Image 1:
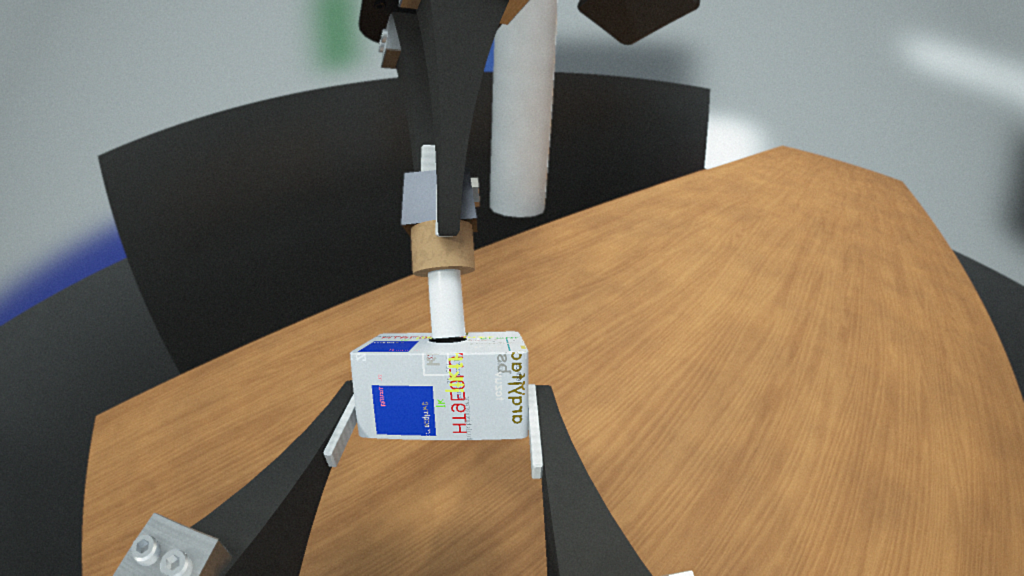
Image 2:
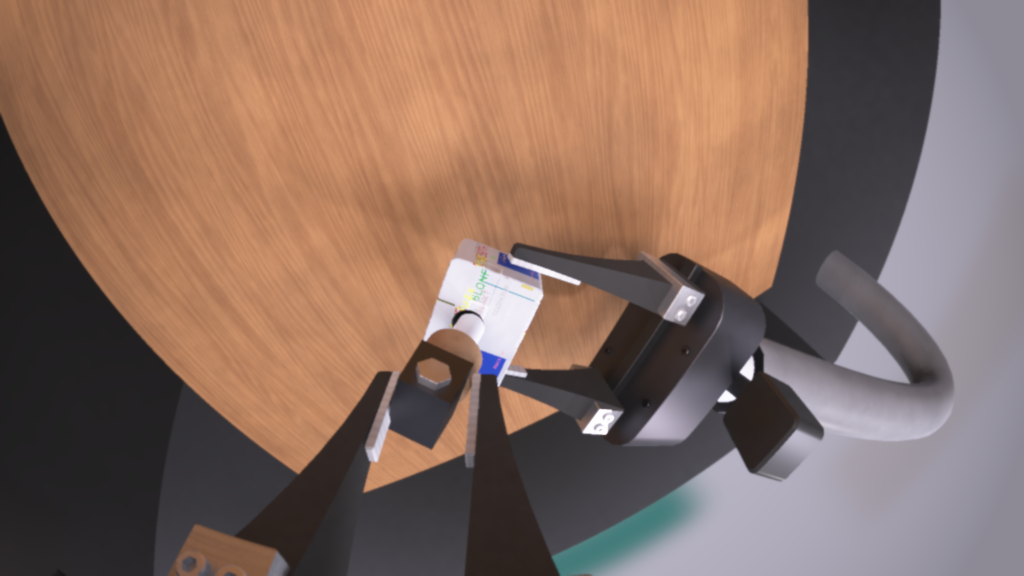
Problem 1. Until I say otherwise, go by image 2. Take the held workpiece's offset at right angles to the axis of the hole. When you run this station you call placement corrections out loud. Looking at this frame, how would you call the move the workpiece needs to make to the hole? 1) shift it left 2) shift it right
1
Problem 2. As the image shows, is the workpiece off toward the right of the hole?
Yes
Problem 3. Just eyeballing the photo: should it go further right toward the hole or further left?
It should go further left.
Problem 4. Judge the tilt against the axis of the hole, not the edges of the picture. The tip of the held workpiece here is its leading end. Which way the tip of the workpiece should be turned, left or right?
It should be turned to the left.
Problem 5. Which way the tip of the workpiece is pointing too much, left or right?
It points too much to the right.
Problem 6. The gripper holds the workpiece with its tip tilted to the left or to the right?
The tip is tilted to the right.
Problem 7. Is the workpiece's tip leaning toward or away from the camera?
It's leaning toward the camera.
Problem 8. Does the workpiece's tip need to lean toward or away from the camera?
It needs to lean away from the camera.
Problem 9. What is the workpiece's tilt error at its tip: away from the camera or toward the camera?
The tip is off by 2.8° toward the camera.
